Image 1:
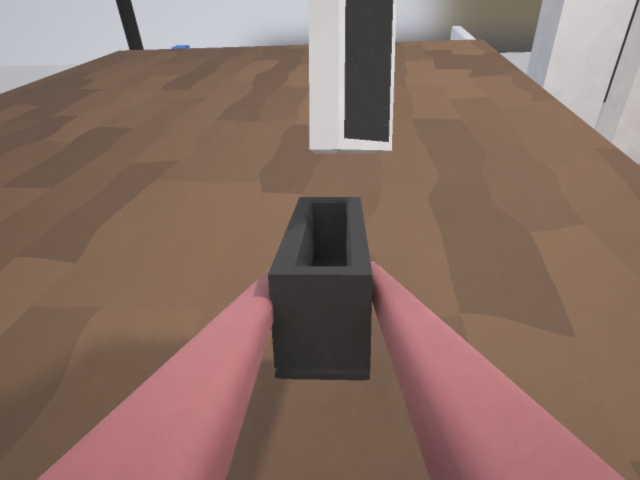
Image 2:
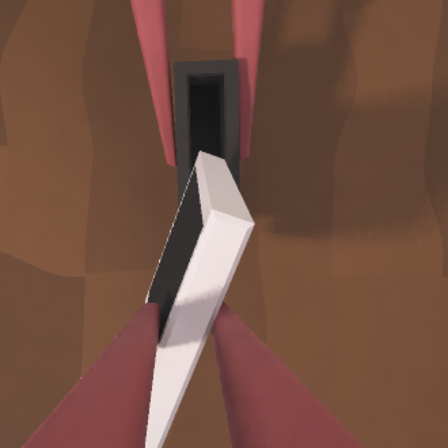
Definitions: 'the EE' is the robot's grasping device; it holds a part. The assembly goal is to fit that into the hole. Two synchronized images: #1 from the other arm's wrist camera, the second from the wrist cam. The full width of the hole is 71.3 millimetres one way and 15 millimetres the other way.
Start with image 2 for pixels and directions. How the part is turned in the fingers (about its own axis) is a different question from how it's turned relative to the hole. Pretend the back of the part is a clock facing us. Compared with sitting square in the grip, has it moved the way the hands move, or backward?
It has moved the way the hands move, 21°.

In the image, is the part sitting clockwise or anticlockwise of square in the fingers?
clockwise

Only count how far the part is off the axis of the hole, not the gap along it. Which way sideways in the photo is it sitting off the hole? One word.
left

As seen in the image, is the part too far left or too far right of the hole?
Too far left

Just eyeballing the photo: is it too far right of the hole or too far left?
It's too far left.

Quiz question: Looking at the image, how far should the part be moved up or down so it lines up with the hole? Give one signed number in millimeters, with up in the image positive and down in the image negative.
+28.9 mm

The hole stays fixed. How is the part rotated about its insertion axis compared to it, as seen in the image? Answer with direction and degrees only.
clockwise 21 degrees

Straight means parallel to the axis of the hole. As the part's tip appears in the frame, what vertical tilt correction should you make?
Tip tilted down
